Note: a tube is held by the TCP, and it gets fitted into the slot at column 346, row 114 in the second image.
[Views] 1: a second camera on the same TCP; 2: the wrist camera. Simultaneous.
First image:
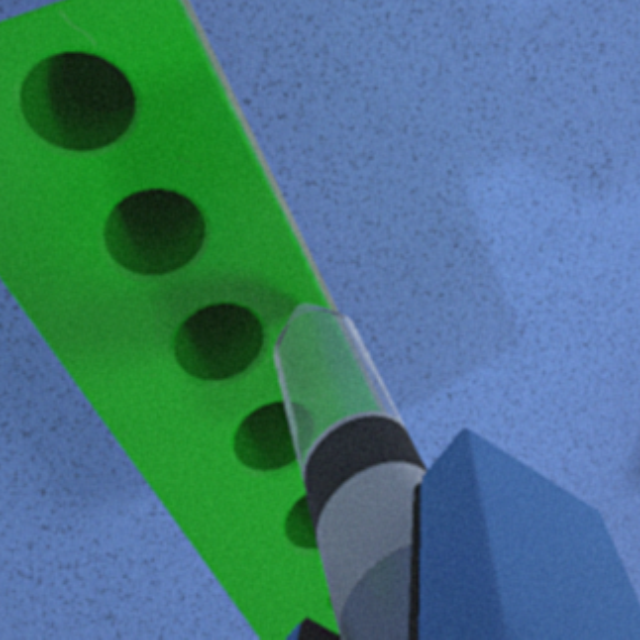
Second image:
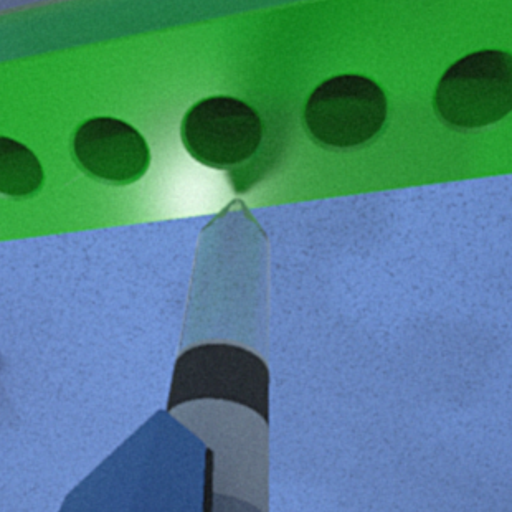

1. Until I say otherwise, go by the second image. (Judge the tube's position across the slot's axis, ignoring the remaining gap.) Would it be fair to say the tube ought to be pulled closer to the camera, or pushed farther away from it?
pulled
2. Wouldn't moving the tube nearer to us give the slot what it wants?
Yes
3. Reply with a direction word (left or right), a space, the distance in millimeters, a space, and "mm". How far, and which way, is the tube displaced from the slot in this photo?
left 25.6 mm
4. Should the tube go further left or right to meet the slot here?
right
